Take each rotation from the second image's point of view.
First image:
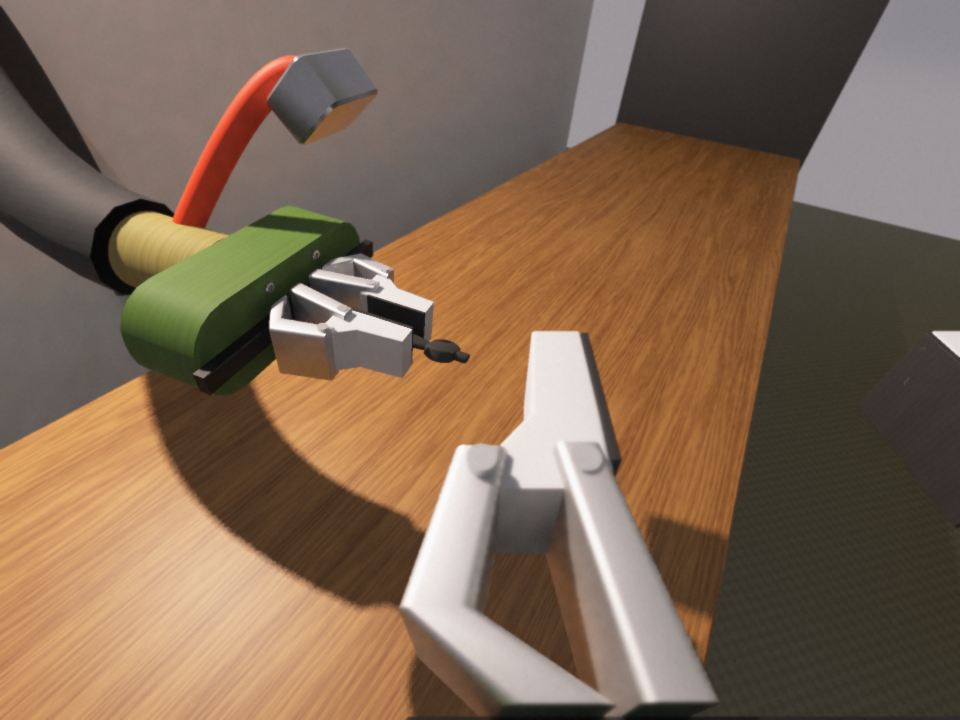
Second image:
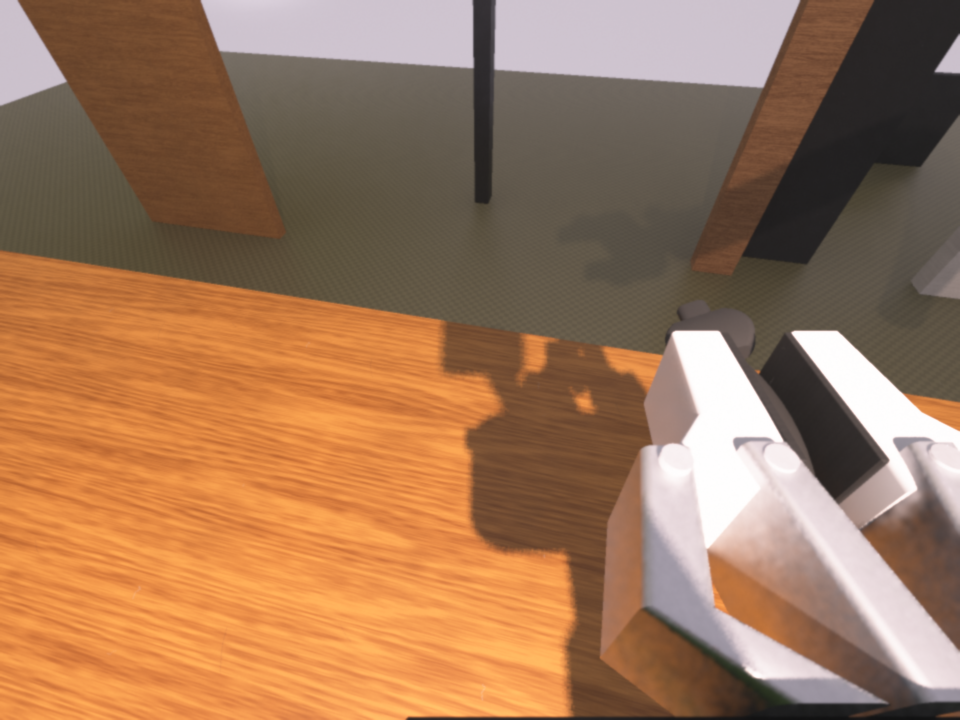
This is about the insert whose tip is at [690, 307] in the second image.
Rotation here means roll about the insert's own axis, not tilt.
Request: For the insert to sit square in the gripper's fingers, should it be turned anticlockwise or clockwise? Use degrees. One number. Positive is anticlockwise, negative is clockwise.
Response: -25
